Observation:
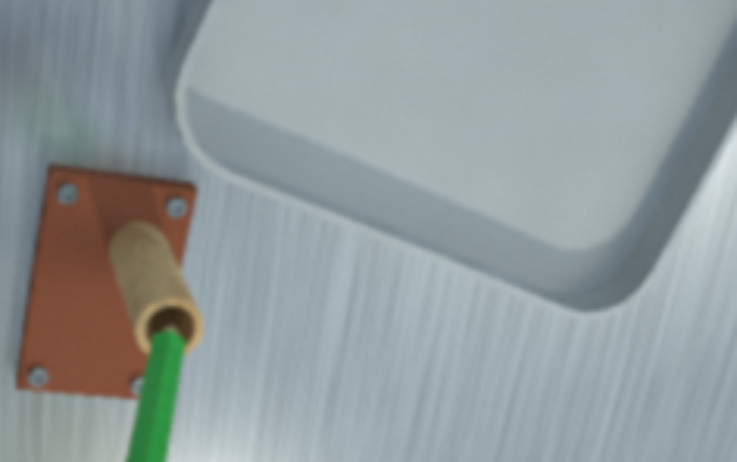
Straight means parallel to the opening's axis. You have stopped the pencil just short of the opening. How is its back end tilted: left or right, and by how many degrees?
Left, 13°
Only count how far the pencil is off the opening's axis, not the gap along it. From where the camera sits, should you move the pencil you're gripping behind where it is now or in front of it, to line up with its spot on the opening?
Behind
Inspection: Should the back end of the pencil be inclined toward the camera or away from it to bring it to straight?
The back end should be inclined 5° away from the camera.
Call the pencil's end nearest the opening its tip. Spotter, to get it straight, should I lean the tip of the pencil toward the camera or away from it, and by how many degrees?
Toward the camera, 5°
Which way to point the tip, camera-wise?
Toward the camera.
